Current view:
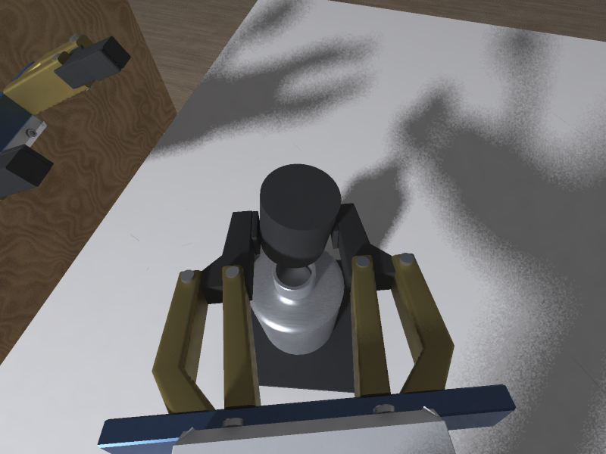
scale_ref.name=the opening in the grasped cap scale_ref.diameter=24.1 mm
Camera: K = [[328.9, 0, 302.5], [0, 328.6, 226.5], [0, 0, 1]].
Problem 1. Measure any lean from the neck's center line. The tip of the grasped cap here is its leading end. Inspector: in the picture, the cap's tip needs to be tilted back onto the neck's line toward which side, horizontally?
Right
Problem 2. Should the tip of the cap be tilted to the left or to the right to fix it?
The tip should be tilted to the right.
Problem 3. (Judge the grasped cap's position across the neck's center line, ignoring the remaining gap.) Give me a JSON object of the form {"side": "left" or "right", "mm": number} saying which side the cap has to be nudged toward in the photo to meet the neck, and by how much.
{"side": "left", "mm": 1}
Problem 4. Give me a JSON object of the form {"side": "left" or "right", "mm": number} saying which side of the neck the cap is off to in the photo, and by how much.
{"side": "right", "mm": 1}
